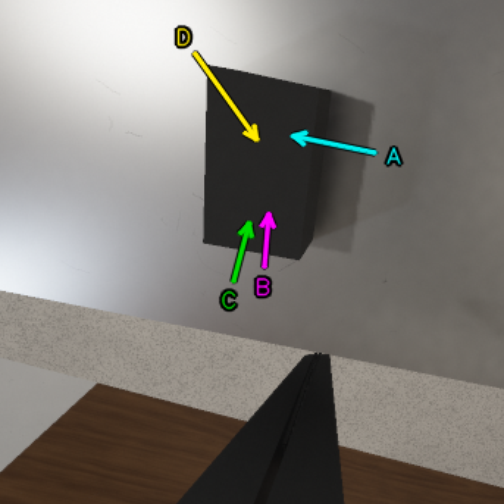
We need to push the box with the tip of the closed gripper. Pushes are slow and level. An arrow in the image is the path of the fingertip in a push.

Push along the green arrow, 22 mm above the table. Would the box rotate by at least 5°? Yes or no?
No
